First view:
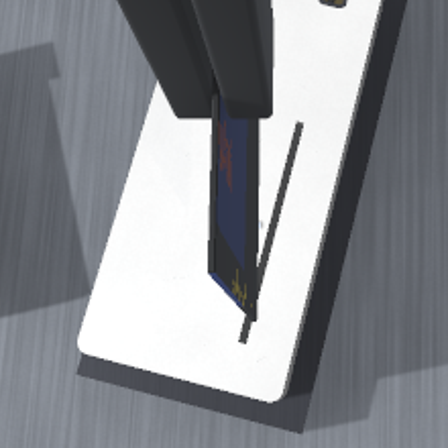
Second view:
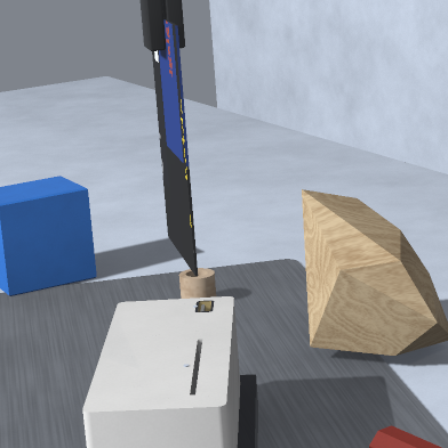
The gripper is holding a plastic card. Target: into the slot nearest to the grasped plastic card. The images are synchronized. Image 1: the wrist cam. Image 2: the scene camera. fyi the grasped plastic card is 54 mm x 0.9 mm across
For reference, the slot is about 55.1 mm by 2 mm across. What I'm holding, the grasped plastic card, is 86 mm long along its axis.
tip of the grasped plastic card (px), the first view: (256, 184)
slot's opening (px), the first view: (272, 229)
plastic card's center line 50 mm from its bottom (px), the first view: (239, 121)
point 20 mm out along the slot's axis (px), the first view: (268, 215)
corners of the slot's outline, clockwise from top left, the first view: (296, 122), (303, 124), (246, 342), (238, 340)
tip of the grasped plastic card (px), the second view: (182, 255)
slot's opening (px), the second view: (196, 365)
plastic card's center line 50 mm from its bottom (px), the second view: (170, 119)
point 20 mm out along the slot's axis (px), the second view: (192, 314)
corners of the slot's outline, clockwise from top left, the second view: (197, 339), (202, 339), (195, 394), (189, 394)
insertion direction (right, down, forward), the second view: [0.09, 0.96, 0.25]
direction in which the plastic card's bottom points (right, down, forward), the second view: [0.09, 0.96, 0.25]
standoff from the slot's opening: 41.8 mm
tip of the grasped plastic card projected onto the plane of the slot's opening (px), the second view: (191, 363)
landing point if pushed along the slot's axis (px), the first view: (266, 218)
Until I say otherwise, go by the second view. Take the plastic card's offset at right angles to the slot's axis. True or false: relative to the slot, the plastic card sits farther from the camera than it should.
True
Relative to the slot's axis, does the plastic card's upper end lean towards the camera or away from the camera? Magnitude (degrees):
0 degrees
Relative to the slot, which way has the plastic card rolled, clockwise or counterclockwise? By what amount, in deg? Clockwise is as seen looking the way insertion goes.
counterclockwise, 14 degrees
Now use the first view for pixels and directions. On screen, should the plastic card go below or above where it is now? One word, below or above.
below
